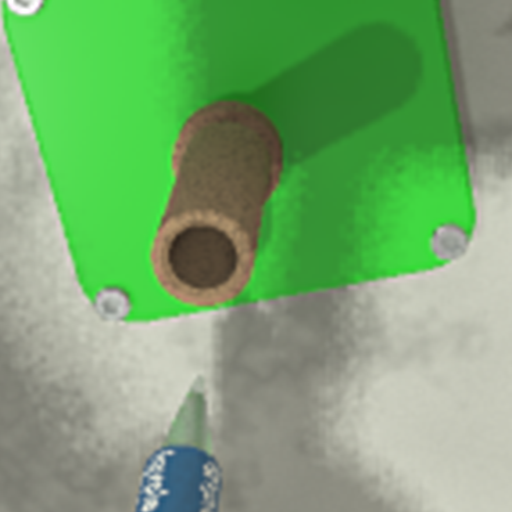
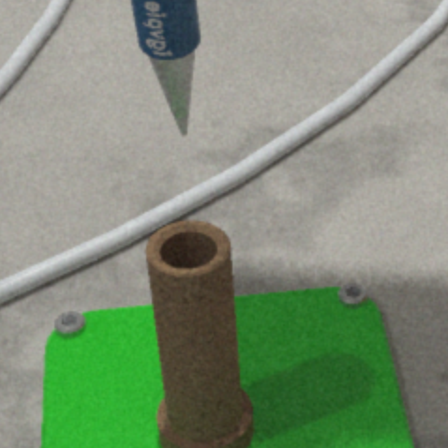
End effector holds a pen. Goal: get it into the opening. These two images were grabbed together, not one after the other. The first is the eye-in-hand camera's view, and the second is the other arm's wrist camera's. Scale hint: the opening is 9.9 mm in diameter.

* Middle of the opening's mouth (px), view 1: x=202, y=259
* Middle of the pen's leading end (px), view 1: x=199, y=377
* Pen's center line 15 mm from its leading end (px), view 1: x=186, y=453
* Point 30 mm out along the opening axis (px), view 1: x=178, y=352
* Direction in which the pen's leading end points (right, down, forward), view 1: [0.02, -0.54, 0.84]
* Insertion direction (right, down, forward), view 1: [0.01, -0.40, 0.92]
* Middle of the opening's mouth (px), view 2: x=188, y=246
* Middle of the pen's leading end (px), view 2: x=184, y=134
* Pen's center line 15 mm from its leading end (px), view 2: x=173, y=61
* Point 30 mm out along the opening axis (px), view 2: x=173, y=102
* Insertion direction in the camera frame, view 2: [-0.02, 0.76, 0.66]
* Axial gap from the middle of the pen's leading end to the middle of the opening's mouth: 27.3 mm
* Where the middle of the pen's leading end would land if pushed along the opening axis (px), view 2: x=196, y=264
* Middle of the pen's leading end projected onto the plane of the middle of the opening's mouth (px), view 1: x=218, y=290

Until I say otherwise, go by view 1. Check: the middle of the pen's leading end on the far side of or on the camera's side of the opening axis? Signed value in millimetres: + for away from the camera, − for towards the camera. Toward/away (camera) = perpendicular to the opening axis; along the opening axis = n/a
4.0

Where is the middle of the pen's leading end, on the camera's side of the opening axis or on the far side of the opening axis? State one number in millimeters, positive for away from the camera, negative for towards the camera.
4.0

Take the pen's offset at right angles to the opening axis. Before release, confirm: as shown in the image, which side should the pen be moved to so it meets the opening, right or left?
Left

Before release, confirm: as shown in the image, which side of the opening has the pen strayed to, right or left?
Right

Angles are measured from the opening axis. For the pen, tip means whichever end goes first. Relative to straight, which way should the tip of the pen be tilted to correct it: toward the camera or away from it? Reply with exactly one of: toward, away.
away

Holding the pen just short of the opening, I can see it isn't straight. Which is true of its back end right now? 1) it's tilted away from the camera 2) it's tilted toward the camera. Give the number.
1

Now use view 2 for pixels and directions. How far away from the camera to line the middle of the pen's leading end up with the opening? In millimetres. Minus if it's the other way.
5.0

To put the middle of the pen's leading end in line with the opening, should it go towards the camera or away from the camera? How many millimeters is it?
Away, 5.0 mm
